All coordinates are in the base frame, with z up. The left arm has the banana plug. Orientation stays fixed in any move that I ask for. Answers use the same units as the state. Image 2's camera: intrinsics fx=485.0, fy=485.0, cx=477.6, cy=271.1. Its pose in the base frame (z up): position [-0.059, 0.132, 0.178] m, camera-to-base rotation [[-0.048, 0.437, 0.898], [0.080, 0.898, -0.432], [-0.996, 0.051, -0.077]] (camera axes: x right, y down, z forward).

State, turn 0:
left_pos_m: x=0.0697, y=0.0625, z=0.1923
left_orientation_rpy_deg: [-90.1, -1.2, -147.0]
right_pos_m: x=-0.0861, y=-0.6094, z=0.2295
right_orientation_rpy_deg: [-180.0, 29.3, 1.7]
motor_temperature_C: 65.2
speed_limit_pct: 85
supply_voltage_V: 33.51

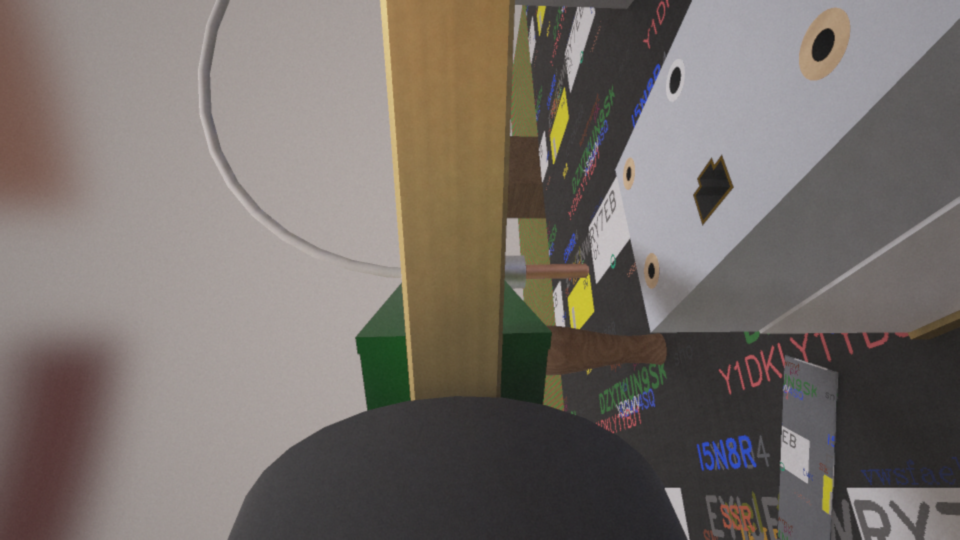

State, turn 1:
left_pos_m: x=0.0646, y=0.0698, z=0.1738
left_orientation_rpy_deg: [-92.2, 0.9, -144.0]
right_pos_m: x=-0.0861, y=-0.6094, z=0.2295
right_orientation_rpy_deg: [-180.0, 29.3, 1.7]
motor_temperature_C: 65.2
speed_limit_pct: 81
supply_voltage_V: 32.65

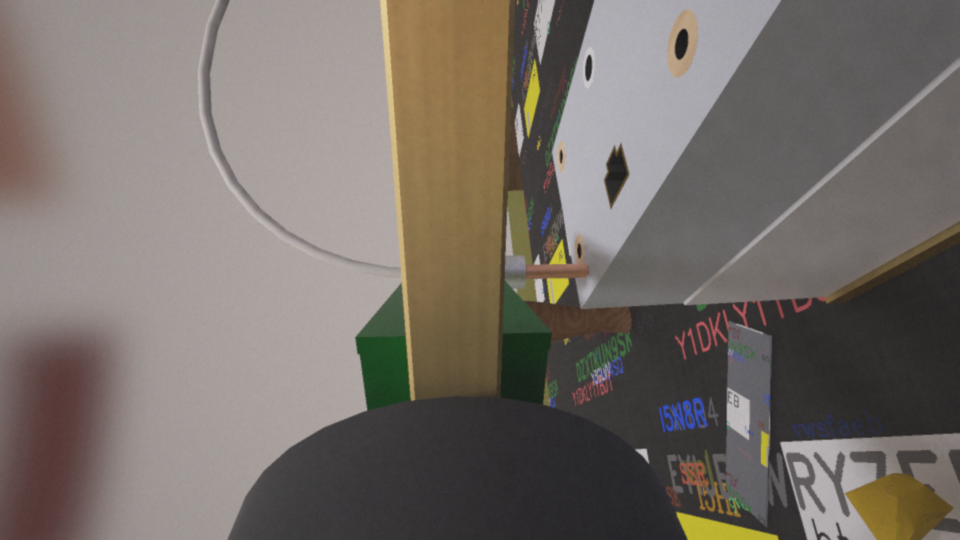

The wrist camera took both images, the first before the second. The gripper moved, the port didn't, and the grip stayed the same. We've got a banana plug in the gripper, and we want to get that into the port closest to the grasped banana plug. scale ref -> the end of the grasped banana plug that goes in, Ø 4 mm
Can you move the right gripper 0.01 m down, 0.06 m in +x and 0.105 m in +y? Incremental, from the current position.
x=0.0600, y=0.1050, z=-0.0100
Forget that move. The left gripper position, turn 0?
x=0.0697, y=0.0625, z=0.1923
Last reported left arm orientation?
[-92.2, 0.9, -144.0]
